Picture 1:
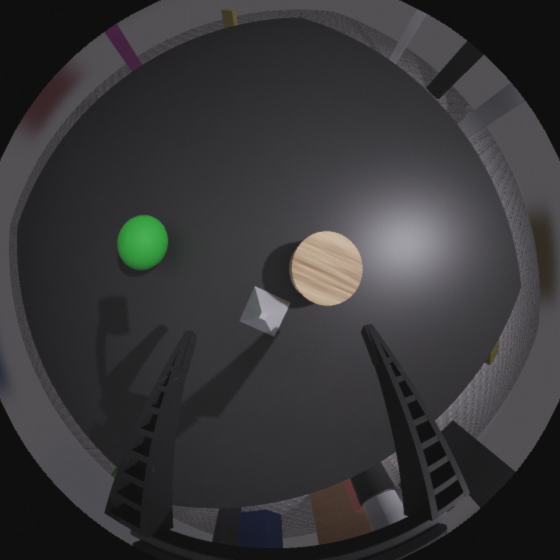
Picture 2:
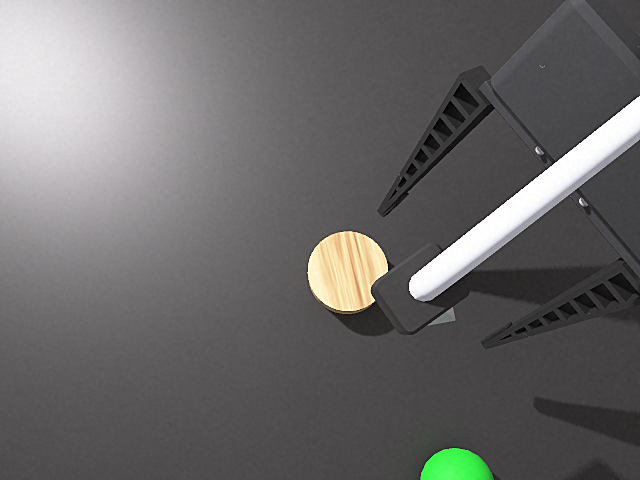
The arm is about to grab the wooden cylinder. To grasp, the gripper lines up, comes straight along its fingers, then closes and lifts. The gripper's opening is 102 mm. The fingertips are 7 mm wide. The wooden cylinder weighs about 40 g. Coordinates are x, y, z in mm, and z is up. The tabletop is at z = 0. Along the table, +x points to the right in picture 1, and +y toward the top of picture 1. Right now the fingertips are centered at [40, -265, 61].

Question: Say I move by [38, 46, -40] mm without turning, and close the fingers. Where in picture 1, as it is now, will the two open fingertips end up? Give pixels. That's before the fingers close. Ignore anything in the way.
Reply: [261, 261] and [381, 259]

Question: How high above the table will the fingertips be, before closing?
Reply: 21 mm

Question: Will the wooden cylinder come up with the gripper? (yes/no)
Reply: yes

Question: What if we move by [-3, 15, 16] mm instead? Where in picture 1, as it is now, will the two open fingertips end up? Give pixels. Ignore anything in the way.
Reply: [176, 314] and [371, 308]

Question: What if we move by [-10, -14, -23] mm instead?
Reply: [197, 342] and [334, 339]

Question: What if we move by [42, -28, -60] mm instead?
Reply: [267, 344] and [370, 336]

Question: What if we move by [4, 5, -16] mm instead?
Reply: [209, 320] and [358, 314]

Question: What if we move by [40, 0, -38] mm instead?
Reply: [264, 321] and [383, 313]

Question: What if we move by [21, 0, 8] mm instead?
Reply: [225, 340] and [395, 328]

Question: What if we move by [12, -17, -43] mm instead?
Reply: [231, 339] and [351, 333]
